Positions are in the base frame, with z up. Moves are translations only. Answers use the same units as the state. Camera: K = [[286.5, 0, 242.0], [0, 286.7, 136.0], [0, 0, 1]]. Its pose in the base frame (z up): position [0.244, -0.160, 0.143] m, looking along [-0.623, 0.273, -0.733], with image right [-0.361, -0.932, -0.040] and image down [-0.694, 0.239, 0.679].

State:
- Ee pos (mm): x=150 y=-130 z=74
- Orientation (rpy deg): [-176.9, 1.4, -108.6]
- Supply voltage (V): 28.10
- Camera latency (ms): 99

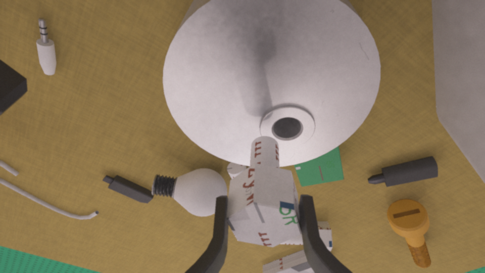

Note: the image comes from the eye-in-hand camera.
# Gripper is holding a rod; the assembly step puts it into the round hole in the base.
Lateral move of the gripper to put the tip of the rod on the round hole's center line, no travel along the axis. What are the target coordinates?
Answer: x=147 y=-142 z=74
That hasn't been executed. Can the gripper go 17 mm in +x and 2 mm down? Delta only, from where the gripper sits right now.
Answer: x=17 y=0 z=-2
